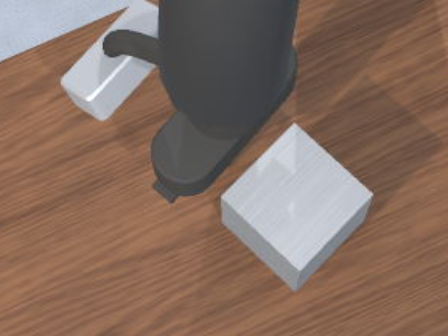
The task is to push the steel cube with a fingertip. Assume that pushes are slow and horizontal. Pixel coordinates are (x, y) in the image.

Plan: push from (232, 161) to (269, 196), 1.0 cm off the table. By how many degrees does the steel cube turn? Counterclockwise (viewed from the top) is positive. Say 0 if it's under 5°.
0
